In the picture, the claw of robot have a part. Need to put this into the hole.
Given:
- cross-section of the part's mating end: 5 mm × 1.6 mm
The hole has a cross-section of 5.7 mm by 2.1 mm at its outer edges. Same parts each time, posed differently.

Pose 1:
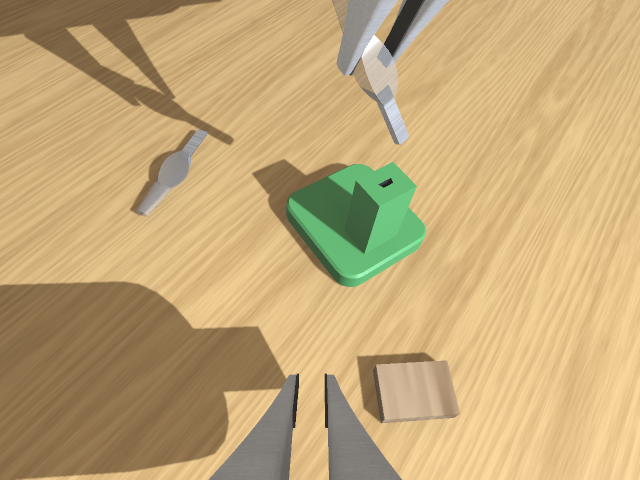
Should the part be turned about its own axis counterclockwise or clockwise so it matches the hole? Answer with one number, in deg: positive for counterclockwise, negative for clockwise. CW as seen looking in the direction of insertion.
0

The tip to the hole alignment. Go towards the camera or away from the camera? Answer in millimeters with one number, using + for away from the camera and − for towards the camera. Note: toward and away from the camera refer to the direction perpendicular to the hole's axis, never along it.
1
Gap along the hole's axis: 20 mm

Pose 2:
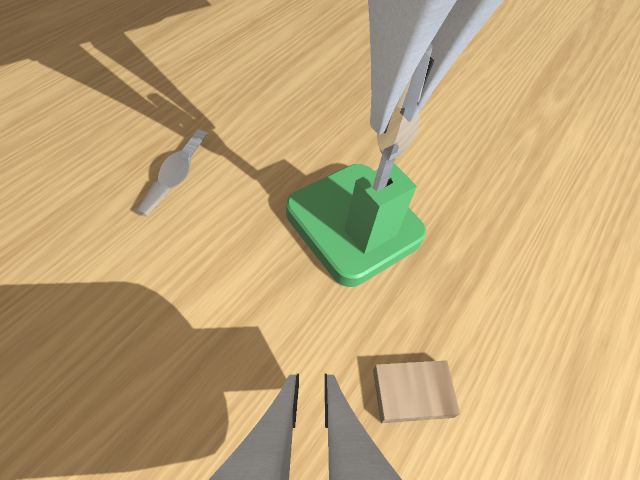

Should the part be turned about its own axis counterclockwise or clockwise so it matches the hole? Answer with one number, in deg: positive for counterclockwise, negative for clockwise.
0

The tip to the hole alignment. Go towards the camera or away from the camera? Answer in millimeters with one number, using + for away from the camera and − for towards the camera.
6

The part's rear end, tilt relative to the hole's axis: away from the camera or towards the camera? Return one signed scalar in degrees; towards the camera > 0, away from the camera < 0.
0
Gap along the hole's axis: 3 mm

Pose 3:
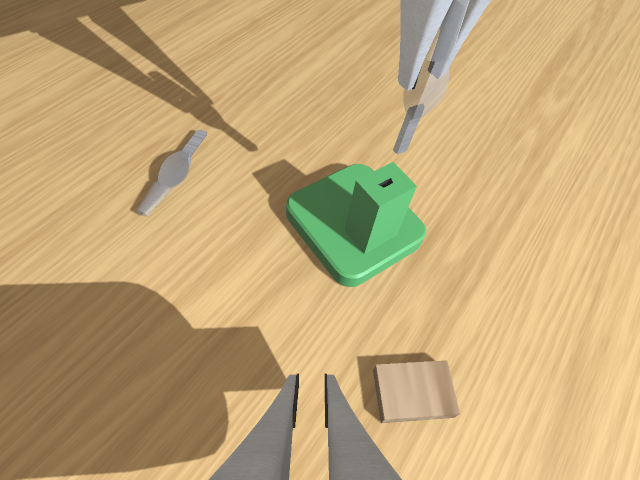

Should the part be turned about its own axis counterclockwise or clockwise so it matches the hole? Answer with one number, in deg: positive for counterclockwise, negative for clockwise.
8

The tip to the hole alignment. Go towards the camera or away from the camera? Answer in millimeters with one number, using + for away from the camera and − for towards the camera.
-3

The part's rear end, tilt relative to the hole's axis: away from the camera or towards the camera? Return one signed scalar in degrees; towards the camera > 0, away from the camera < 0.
1
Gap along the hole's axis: 12 mm

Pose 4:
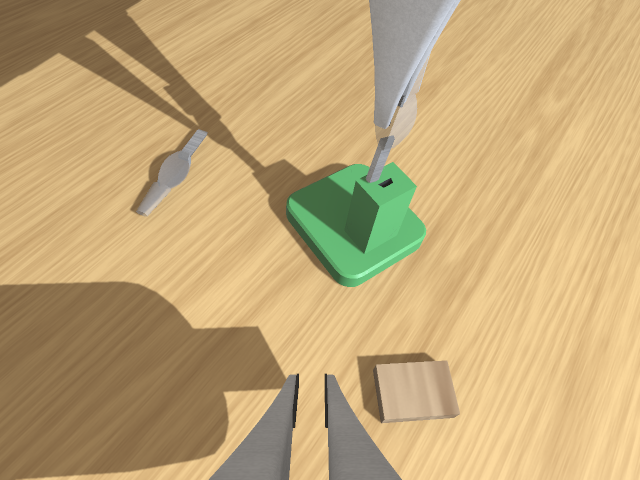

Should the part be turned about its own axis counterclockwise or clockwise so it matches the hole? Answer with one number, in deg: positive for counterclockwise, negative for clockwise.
6

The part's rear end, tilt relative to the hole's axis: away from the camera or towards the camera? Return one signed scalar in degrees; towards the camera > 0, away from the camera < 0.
-5
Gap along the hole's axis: 0 mm

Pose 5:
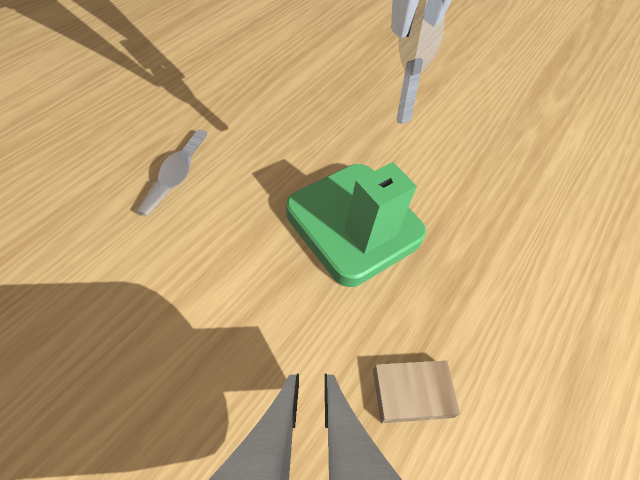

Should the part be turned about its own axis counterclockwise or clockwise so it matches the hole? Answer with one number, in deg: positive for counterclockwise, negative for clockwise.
2

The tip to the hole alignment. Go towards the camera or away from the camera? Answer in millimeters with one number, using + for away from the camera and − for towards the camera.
-3

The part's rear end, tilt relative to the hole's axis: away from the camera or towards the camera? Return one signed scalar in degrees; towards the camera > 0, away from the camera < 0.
-10
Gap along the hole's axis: 24 mm

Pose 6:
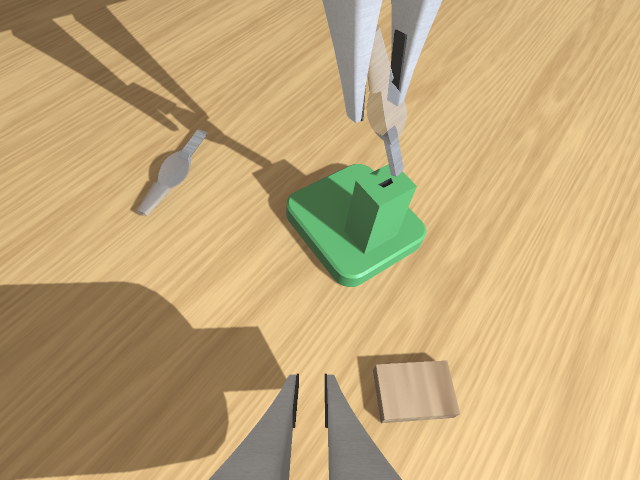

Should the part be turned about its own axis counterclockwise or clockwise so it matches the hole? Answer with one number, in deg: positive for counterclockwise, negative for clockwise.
-9
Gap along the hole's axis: 5 mm

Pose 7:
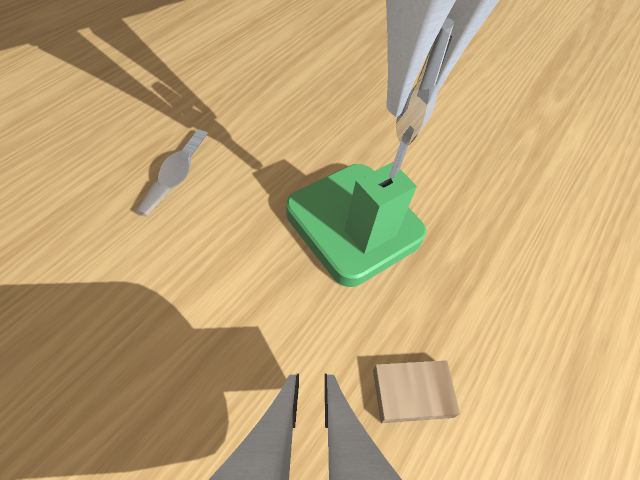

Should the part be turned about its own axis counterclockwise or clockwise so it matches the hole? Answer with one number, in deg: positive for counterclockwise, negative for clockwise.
-24

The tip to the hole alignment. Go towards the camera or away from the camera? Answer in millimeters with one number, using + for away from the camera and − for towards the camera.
2

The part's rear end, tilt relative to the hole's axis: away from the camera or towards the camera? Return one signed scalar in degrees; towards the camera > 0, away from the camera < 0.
-1
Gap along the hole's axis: 7 mm

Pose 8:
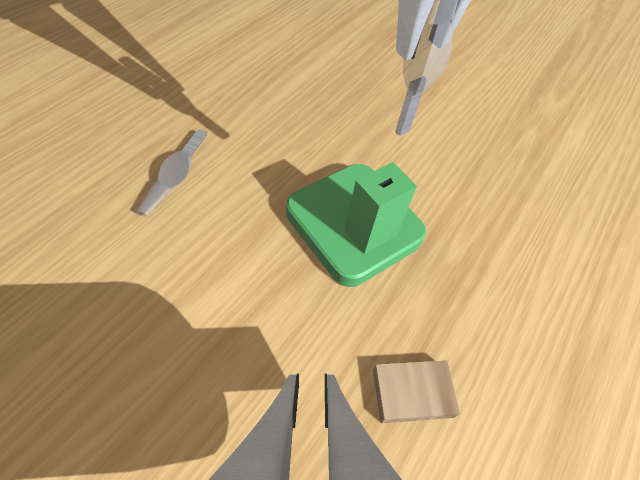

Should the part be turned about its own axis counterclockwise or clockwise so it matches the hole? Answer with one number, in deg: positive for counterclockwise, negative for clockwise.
0

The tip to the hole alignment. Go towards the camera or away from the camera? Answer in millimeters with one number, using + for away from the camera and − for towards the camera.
0

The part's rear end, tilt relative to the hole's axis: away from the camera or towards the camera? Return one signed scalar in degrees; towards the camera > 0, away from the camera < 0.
0
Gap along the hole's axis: 22 mm
